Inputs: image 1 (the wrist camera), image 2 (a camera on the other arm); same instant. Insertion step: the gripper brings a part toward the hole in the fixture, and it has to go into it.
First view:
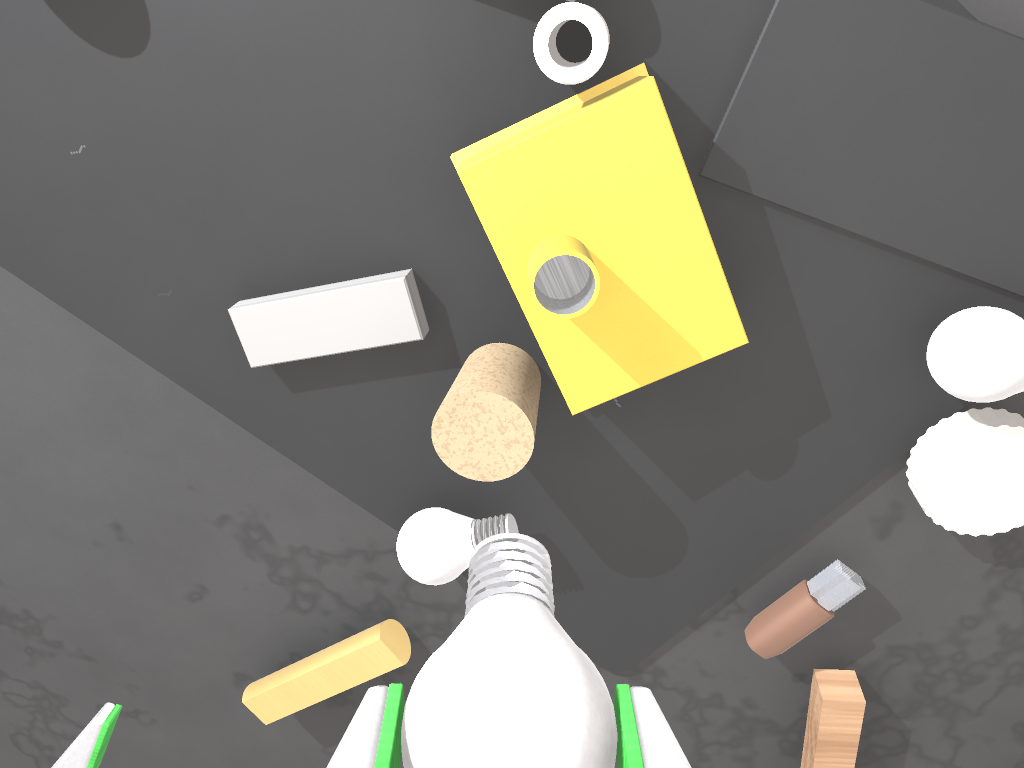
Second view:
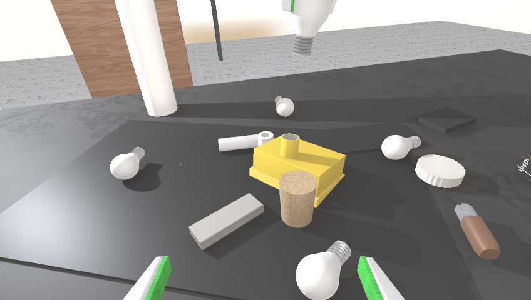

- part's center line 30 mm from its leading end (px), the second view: (309, 9)
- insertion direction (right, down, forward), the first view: [0.00, -0.39, 0.92]
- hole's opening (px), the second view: (290, 137)
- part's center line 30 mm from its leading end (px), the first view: (509, 725)
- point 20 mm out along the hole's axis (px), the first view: (570, 308)
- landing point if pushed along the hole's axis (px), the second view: (291, 150)

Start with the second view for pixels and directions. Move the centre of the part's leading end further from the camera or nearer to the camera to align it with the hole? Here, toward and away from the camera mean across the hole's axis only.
further

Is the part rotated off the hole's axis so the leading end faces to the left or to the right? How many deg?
left, 4°

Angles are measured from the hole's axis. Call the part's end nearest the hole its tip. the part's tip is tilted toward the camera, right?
no
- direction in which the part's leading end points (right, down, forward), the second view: [-0.11, 0.82, 0.56]
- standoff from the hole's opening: 81 mm
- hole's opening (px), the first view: (564, 285)
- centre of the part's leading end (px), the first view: (510, 561)
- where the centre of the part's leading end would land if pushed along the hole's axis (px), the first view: (509, 377)
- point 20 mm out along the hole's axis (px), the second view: (292, 117)
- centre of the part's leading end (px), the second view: (301, 54)
